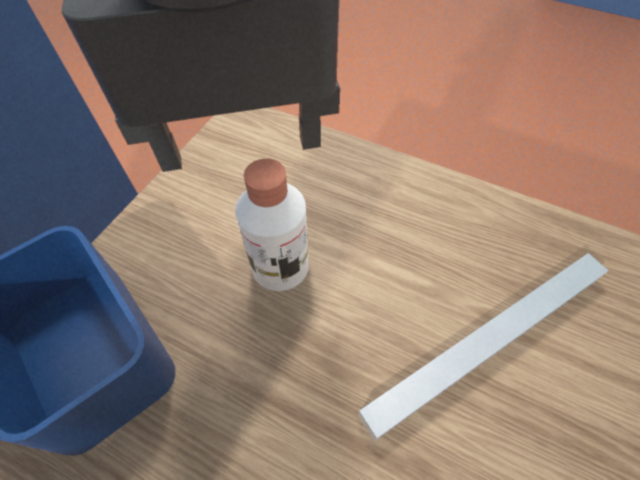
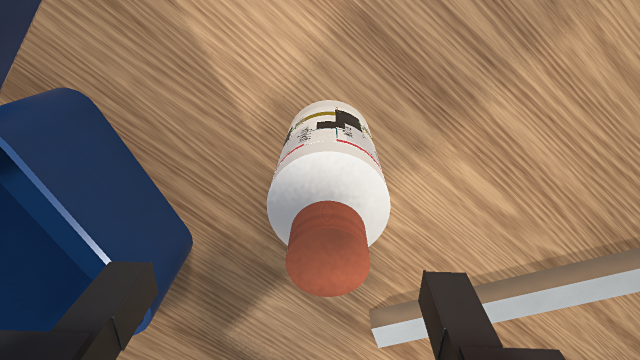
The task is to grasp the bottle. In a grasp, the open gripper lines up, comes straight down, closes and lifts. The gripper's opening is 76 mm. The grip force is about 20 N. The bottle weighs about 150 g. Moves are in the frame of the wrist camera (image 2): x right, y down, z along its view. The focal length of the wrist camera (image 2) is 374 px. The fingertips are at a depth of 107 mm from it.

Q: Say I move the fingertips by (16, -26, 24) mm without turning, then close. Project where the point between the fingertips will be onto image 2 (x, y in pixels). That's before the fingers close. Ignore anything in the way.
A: (339, 188)

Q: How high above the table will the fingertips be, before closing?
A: 104 mm

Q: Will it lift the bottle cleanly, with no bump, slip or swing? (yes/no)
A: no
